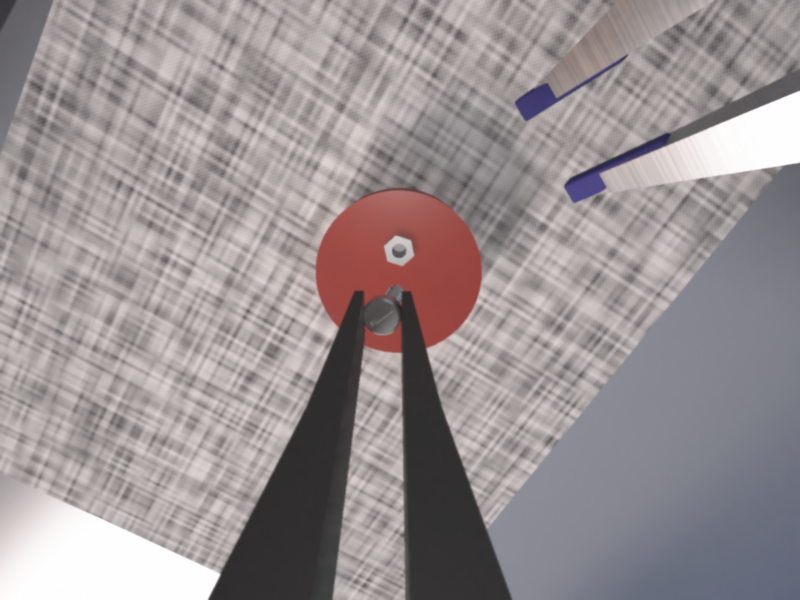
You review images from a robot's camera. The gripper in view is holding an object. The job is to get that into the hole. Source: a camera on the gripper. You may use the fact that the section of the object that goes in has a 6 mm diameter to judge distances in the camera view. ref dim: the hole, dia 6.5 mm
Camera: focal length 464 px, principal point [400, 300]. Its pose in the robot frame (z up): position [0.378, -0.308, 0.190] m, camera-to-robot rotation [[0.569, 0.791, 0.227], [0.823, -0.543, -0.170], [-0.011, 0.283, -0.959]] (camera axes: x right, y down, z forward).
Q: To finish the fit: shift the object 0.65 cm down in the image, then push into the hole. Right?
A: Not yet. That move goes the wrong way. Tilt the object's back end 8 degrees right, pivoting on its leading end. Shift the object 0.65 cm up in the image. Then slide it straight in.
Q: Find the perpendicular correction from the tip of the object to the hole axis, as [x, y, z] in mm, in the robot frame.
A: [-5.1, 4.0, 0.0]
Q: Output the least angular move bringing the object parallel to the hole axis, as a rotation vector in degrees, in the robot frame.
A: [-7, 5, 0]
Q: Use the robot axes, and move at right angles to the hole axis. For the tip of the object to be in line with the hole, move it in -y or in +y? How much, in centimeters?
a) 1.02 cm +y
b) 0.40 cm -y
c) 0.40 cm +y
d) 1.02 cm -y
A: c
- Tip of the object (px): [396, 292]
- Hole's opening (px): [399, 250]
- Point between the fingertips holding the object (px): [383, 312]
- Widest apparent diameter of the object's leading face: 17 px
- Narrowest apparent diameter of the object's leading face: 16 px
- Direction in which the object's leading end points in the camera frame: [0.16, -0.27, 0.95]
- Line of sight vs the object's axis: 18 degrees
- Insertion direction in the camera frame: [0.01, -0.28, 0.96]
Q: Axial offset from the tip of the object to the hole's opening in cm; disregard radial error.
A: Can't tell exactly from nearly end-on: probably 3.80 to 5.90 cm. A look from the side would help.
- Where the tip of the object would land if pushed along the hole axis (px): [398, 265]
